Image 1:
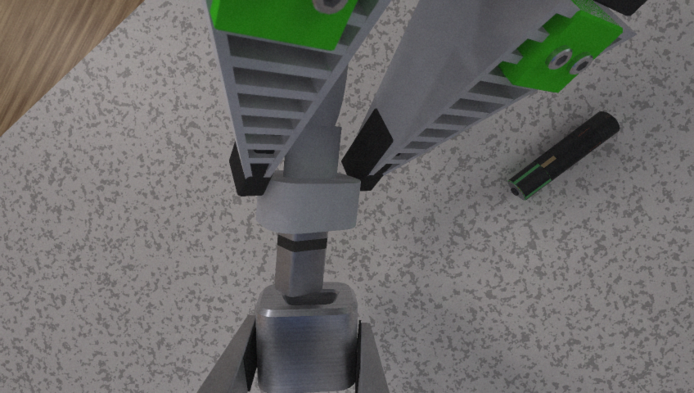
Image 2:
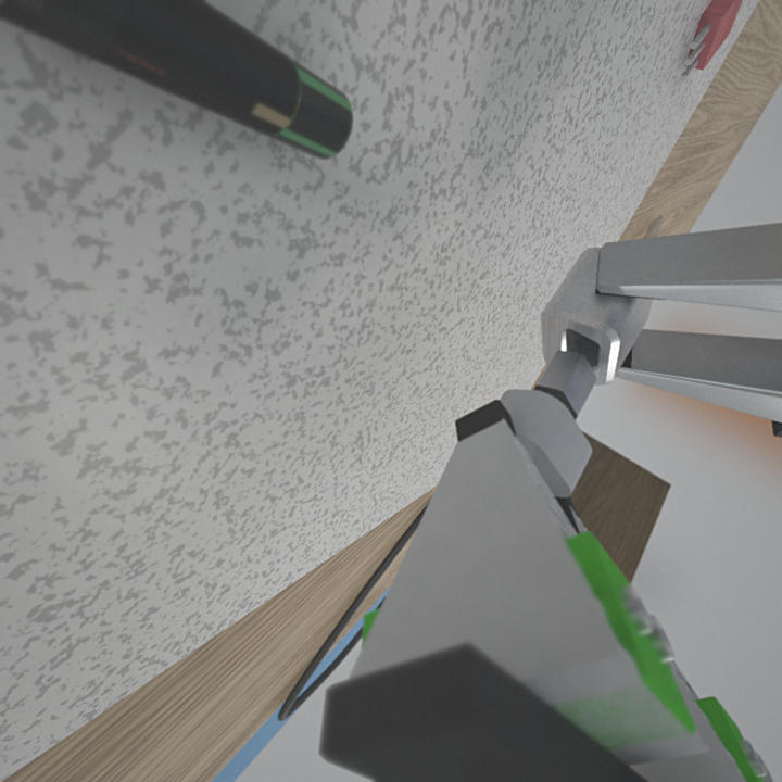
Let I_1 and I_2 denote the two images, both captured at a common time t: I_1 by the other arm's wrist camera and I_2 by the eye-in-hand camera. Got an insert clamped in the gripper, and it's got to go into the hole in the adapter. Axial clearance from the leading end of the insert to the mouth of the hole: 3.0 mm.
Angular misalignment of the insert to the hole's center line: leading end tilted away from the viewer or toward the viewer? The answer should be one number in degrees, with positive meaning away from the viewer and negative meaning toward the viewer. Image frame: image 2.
6

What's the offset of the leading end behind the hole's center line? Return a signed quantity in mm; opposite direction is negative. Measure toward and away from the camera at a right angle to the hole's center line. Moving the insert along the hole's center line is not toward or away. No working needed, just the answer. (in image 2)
2.6

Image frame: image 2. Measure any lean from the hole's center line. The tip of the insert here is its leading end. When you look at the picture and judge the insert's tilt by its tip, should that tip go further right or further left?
The tip should go further right.

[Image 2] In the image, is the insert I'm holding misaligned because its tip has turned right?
No

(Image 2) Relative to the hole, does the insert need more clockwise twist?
Yes.

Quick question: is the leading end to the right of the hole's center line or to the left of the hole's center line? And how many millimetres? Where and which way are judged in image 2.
right, 1.7 mm

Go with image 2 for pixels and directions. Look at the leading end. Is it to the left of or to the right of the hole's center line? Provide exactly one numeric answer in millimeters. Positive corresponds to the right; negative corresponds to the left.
1.7
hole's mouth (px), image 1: [310, 296]
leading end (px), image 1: [301, 289]
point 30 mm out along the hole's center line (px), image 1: [310, 203]
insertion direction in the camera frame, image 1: [-0.01, 0.99, 0.17]
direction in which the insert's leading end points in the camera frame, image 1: [-0.11, 0.97, 0.21]
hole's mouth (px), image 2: [580, 352]
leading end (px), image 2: [578, 366]
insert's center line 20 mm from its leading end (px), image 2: [549, 418]
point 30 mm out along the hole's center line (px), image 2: [530, 434]
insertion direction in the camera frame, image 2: [0.57, -0.77, 0.27]
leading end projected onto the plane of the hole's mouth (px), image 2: [583, 359]
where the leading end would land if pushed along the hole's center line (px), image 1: [301, 298]

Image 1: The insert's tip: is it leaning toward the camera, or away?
away

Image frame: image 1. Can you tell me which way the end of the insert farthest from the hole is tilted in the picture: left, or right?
Right

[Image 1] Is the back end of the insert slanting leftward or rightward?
It slants rightward.

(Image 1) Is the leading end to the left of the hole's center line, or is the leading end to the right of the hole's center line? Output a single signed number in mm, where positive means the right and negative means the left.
-3.0

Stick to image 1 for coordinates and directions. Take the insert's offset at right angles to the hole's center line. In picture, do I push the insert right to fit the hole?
Yes
